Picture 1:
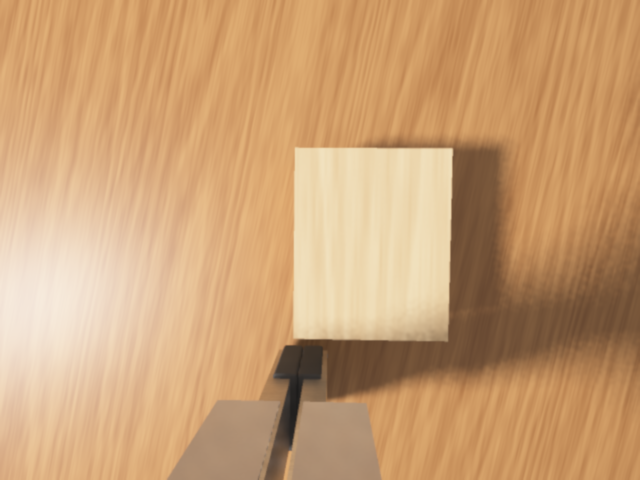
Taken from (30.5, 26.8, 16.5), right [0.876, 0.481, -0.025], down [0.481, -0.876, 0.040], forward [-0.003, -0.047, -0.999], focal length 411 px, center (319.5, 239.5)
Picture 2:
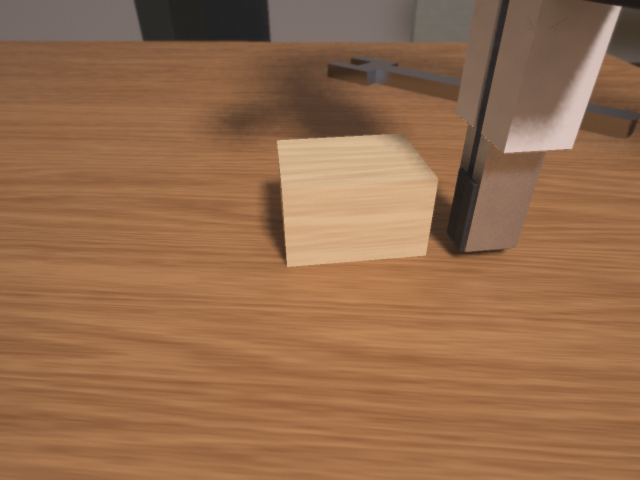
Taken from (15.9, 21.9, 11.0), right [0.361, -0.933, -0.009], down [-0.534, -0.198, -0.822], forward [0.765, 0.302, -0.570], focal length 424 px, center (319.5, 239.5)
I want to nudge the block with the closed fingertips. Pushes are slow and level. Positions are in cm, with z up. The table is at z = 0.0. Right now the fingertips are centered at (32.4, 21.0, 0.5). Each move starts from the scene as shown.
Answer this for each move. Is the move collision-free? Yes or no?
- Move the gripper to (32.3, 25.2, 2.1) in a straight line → No
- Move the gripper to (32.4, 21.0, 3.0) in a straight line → Yes
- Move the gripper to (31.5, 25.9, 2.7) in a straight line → No
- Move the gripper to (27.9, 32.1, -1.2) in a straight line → No
